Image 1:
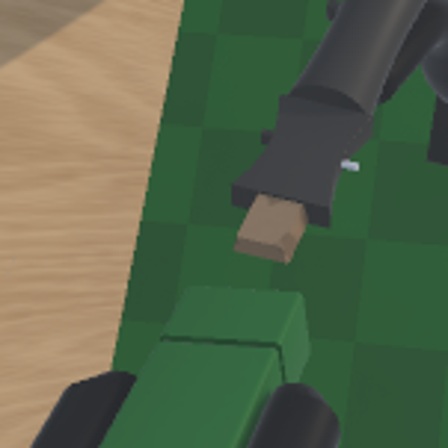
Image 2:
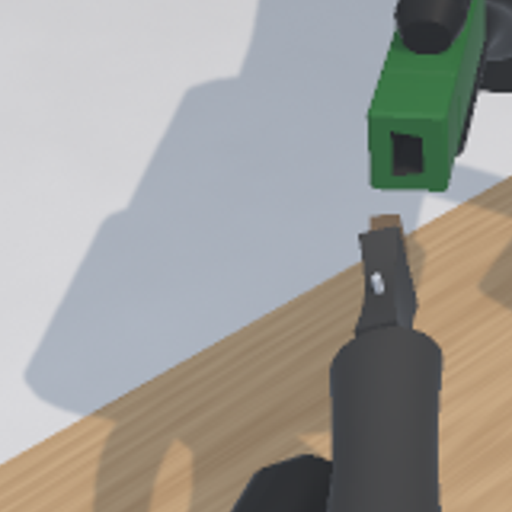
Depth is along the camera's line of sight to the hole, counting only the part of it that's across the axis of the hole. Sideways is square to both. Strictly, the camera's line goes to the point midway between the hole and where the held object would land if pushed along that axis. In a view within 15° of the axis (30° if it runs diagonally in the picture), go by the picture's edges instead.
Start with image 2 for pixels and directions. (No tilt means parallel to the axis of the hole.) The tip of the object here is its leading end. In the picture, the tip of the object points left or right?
left
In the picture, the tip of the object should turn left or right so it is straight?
right
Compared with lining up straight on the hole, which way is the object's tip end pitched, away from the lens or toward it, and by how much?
Away from the lens, 7.4°
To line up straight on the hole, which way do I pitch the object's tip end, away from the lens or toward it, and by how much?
Toward the lens, 7.4°
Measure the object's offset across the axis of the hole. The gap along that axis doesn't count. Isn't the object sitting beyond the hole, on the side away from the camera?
Yes
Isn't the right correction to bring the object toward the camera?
Yes
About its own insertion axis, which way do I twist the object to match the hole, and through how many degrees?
Clockwise, through 9.3 degrees.
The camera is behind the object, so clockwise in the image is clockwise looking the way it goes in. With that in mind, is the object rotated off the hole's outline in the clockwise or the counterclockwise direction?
It's rotated off in the counterclockwise direction.
